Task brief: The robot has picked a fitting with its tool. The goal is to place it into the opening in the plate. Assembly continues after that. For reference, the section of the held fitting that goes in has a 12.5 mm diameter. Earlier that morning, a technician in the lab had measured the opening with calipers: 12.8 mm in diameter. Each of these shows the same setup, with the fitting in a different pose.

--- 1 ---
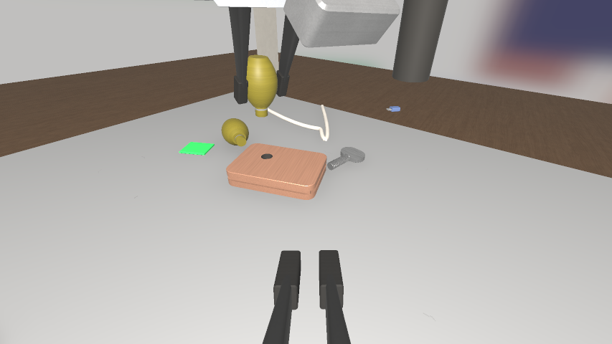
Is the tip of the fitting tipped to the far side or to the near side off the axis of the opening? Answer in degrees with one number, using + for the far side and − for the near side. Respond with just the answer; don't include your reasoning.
1

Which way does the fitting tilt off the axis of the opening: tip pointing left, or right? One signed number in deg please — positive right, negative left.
-2

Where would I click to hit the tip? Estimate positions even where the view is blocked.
(261, 115)

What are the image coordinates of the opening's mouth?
(266, 156)

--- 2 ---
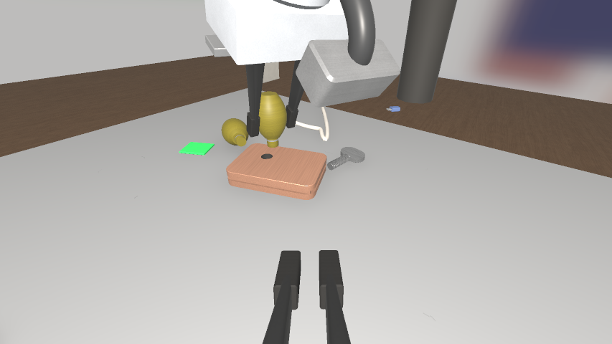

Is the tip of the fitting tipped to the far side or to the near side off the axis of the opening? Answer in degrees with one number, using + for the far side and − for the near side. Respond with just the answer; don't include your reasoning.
-2

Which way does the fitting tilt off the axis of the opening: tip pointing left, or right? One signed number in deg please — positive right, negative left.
1

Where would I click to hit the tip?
(273, 145)

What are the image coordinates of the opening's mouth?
(266, 156)

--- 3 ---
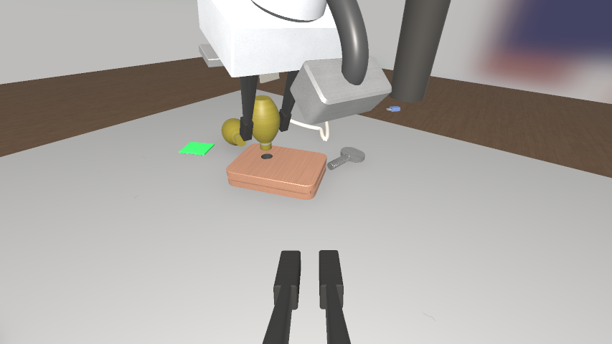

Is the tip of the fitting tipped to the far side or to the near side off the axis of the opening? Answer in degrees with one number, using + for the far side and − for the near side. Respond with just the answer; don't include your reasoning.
0

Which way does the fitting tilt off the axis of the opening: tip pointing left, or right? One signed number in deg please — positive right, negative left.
0

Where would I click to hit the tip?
(266, 148)

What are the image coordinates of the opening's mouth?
(266, 156)
